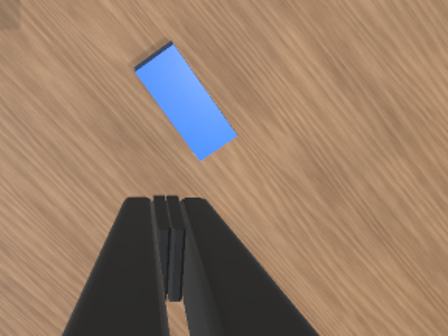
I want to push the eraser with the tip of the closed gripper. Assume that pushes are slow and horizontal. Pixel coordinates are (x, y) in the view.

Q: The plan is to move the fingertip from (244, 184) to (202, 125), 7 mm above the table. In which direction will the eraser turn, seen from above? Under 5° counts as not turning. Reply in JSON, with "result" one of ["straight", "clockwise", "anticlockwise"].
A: {"result": "straight"}
